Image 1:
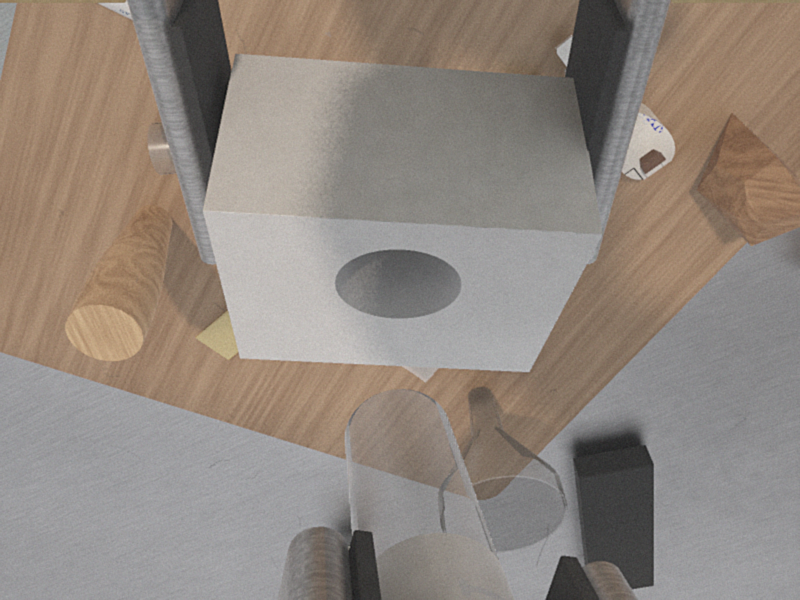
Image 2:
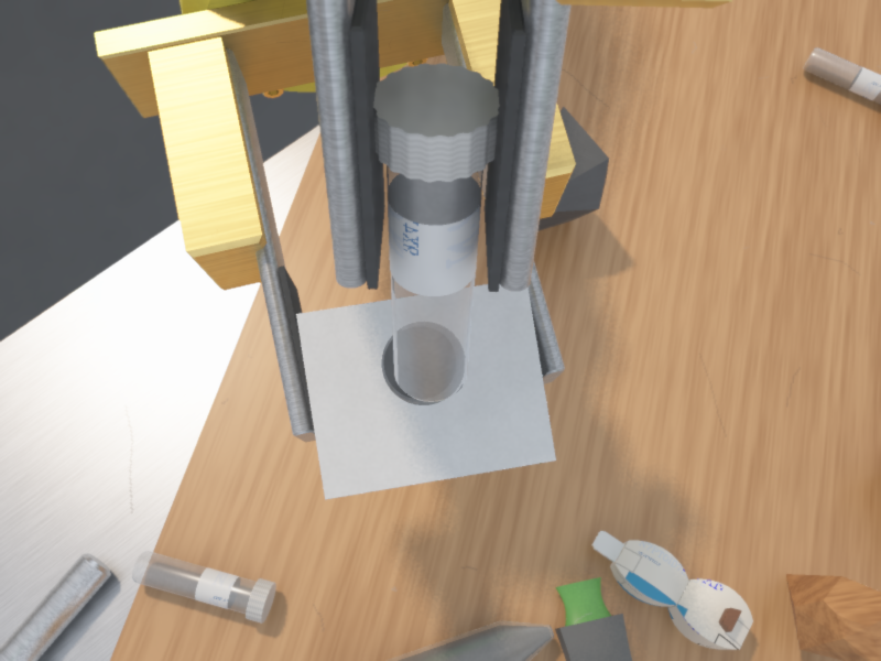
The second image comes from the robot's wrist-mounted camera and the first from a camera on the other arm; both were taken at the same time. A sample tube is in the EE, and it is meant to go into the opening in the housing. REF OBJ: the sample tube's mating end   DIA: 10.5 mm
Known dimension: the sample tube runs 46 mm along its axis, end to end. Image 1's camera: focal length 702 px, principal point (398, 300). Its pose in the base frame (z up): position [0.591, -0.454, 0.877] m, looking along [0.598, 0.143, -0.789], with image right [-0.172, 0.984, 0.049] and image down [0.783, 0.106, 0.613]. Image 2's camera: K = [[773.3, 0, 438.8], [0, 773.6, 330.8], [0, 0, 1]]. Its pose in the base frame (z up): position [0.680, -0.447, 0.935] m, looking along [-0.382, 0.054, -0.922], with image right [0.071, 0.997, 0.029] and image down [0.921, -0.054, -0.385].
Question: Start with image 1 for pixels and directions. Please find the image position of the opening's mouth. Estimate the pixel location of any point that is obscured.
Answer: (398, 286)
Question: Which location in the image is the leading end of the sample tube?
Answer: (396, 431)
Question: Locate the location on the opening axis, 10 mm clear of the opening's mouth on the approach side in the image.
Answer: (396, 368)
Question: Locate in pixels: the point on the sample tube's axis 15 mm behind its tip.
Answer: (417, 528)
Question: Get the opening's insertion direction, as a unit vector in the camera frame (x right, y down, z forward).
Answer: [0.01, -0.85, 0.53]
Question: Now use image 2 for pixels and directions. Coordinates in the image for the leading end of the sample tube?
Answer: (430, 375)
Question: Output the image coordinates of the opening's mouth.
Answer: (423, 363)
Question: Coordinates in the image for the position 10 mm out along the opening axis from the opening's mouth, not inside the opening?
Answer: (425, 363)
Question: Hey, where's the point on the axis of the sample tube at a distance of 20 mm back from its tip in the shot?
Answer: (432, 277)
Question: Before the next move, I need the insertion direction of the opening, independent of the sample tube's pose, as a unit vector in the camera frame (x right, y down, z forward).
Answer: [-0.05, 0.04, 1.00]
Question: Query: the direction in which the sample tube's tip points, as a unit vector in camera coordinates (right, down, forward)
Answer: [-0.02, 0.65, 0.76]
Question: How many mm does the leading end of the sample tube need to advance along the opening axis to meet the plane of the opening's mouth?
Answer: 16.2 mm
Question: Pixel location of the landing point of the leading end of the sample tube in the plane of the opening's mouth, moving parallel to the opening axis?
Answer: (426, 373)
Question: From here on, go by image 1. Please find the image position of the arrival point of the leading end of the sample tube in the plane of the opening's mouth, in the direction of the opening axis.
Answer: (399, 294)
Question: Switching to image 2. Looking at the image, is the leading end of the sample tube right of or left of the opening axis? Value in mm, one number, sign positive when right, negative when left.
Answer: 0.5
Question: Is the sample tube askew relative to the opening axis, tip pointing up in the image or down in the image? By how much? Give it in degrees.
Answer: 38.6° down
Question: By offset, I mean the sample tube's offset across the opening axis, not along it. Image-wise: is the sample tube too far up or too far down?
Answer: Too far down
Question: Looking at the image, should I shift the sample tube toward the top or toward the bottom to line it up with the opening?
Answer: Shift it toward the top of the image.
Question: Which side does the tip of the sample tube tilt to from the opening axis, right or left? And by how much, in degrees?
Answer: 1.2° right
